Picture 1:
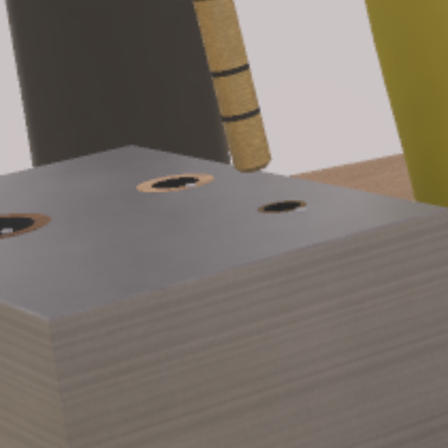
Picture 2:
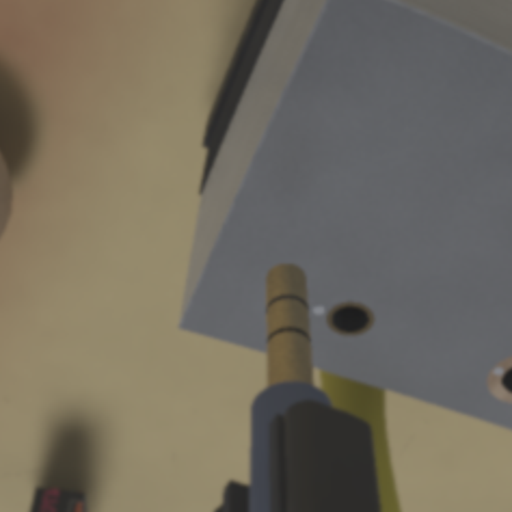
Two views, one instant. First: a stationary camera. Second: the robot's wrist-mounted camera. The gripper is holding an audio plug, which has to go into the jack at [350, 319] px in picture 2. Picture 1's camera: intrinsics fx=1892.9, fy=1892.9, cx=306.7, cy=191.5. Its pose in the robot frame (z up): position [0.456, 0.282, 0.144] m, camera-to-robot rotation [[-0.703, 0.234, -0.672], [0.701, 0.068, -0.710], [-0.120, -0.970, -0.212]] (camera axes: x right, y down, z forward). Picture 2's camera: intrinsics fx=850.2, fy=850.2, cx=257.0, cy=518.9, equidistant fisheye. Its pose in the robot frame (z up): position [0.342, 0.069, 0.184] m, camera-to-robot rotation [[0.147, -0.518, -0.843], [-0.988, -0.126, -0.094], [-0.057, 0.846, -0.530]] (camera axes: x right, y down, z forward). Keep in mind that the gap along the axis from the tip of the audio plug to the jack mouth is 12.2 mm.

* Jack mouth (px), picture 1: (281, 207)
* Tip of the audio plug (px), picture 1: (254, 168)
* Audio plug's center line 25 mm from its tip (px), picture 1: (218, 20)
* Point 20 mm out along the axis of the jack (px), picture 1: (267, 95)
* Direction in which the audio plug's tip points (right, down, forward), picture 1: [0.22, 0.94, 0.25]
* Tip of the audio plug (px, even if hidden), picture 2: (286, 276)
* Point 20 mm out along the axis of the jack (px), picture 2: (351, 402)
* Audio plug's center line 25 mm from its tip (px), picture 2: (290, 384)
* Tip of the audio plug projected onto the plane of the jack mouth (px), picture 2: (288, 228)
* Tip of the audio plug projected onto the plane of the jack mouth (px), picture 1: (263, 240)
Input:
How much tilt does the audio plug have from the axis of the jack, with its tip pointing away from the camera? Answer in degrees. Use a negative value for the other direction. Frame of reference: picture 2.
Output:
5
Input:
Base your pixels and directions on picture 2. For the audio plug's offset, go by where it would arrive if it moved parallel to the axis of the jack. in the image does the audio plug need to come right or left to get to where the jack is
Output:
right
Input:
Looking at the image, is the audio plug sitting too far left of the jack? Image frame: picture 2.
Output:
Yes
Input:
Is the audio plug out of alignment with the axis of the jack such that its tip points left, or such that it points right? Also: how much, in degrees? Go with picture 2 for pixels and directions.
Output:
Left, 4°
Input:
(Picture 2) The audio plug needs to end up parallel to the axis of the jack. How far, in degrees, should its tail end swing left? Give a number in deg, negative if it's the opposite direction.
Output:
4
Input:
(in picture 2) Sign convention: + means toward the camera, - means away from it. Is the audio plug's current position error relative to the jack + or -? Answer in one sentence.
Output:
The error is +.
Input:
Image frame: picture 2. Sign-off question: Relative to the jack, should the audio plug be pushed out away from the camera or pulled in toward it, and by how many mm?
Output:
Out away from the camera, 21 mm
